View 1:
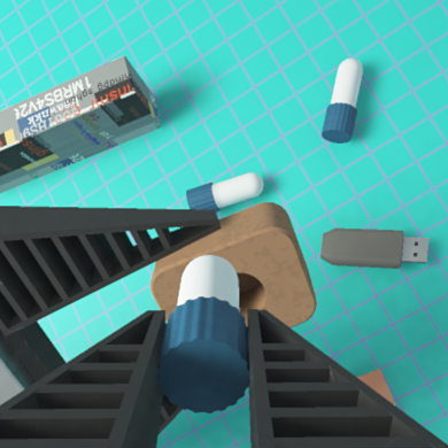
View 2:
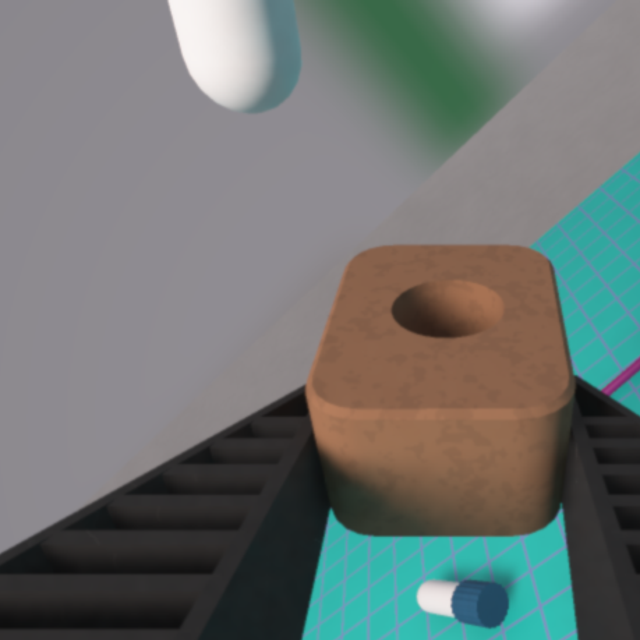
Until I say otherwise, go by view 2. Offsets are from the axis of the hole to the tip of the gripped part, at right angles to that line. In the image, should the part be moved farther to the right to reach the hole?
Yes
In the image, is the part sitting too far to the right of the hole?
No
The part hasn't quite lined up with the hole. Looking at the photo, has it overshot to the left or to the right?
It has overshot to the left.
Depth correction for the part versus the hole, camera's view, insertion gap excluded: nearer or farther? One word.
nearer
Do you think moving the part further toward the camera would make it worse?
No
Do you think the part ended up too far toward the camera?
No
